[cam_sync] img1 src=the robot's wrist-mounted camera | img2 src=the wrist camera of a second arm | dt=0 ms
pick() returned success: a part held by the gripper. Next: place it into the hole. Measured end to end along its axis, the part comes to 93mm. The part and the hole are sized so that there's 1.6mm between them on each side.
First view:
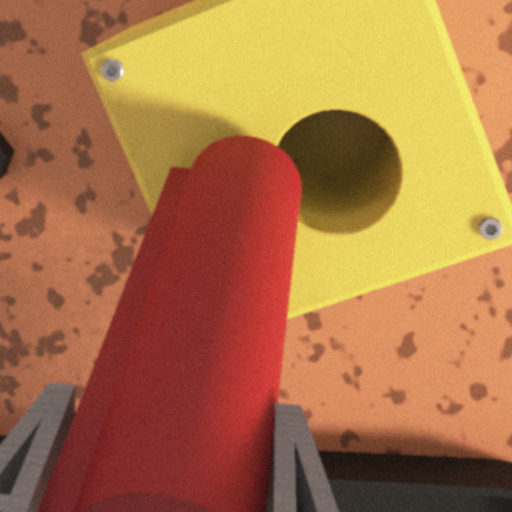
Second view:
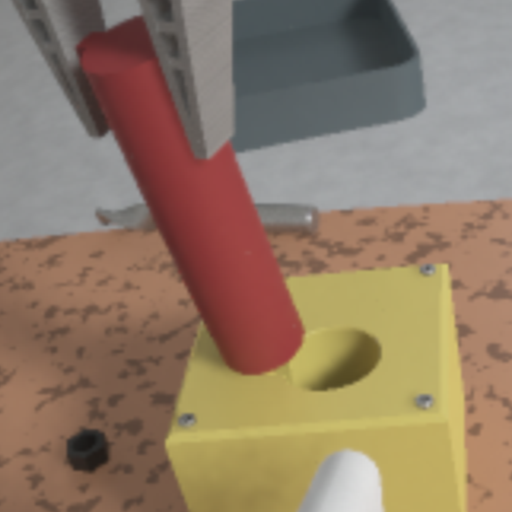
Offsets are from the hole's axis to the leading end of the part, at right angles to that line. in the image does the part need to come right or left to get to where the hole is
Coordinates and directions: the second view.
right
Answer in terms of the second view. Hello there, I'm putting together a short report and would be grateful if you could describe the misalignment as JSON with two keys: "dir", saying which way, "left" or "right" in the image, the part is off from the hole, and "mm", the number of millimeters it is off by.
{"dir": "left", "mm": 16}
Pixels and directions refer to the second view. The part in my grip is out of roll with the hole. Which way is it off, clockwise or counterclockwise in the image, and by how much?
Clockwise, by 26.7°.
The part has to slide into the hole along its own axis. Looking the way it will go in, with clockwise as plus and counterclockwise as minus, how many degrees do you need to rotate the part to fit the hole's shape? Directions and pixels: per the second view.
-26.7°
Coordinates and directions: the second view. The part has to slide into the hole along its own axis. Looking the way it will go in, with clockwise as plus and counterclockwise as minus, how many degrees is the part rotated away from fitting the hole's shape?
+26.7°
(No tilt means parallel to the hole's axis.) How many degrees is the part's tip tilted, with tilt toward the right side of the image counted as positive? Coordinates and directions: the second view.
7.3°
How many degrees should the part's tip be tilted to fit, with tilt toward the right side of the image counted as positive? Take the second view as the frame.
-7.3°
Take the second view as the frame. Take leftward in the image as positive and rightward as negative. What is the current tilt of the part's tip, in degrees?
-7.3°
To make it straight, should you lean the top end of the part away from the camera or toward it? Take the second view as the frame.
away
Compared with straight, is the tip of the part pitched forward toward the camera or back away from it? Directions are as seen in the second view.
The tip is pitched back away from the camera.
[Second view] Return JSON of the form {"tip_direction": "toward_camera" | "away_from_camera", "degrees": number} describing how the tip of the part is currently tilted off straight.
{"tip_direction": "away_from_camera", "degrees": 9.5}
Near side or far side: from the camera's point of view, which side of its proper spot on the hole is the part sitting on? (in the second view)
Far side
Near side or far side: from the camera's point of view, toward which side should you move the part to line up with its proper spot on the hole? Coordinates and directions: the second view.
Near side
